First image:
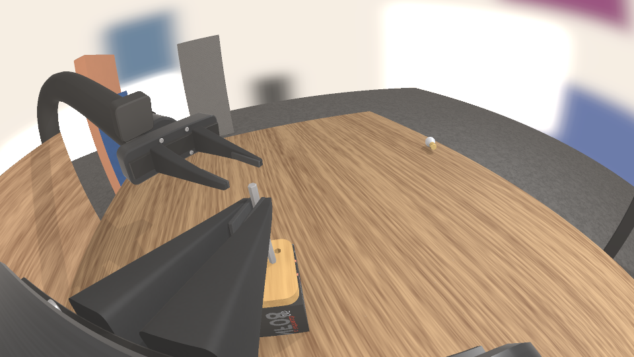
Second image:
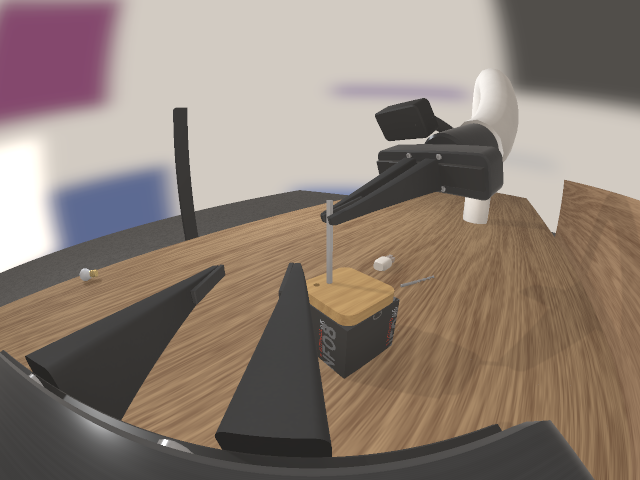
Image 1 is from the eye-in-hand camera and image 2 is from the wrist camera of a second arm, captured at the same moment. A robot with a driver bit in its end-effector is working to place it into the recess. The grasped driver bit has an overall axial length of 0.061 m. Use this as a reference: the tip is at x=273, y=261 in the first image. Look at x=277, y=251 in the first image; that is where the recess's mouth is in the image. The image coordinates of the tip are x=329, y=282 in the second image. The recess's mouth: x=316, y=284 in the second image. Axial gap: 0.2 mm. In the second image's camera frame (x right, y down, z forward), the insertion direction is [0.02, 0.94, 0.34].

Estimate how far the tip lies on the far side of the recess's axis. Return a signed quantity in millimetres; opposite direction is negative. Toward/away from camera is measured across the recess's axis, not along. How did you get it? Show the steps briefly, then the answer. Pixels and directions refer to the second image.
The second image: tip at x=329, y=282, recess at x=316, y=284
The first image: tip at x=273, y=261, recess at x=277, y=251
Let g be the gap along the axis, d the offset away from the second image's camera, and s the offset to the right in the second image
s ≈ 9.4 mm
In the second image it looks 1.5 mm out along the axis: 0.87 g + 0.49 d - 0.01 s = 1.5
In the first image it looks -6.2 mm out along the axis: 0.69 g - 0.53 d - 0.5 s = -6.2
Solving: g = 0.1 mm, d = 3.0 mm
Answer: 3.0
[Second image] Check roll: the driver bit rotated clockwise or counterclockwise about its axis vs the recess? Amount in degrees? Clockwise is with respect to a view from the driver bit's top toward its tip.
Unclear from this view: probably between 17° clockwise and 22° counterclockwise. A closer look or another angle would help.
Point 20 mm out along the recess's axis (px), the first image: x=272, y=230
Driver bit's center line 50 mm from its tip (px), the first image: x=256, y=202
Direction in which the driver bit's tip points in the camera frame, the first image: [0.07, 0.86, 0.51]
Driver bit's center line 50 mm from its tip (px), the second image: x=329, y=216
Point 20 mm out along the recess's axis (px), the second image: x=316, y=259
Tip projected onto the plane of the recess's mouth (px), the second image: x=329, y=282
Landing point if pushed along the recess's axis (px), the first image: x=273, y=261
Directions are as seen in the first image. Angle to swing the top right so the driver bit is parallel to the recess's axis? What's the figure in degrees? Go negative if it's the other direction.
0
